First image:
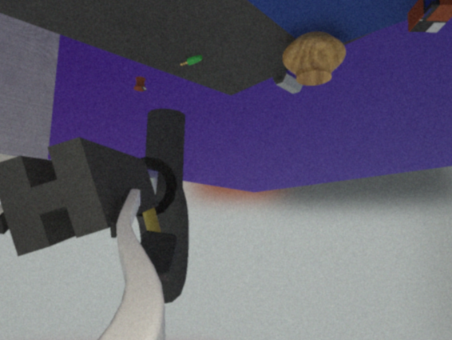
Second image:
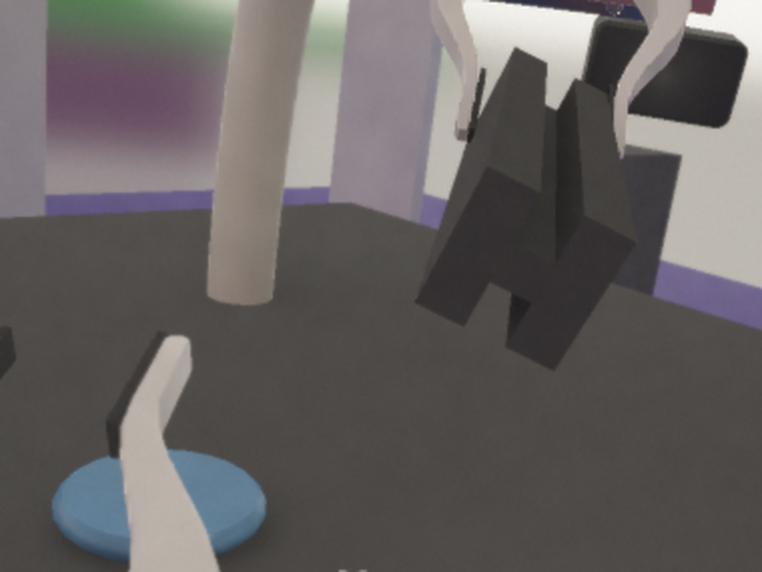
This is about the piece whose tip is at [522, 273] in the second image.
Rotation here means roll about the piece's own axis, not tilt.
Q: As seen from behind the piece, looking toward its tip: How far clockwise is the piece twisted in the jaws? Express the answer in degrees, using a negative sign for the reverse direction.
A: -19

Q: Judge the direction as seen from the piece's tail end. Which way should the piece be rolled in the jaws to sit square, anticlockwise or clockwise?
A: Clockwise
